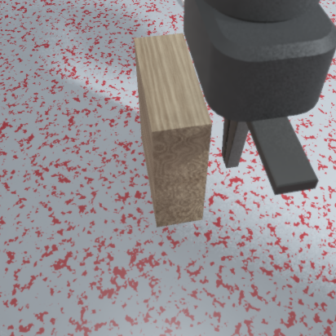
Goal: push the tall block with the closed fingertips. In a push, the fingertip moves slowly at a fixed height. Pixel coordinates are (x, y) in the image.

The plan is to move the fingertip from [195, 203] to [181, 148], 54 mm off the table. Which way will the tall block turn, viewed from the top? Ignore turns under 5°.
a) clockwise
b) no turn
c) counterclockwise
b
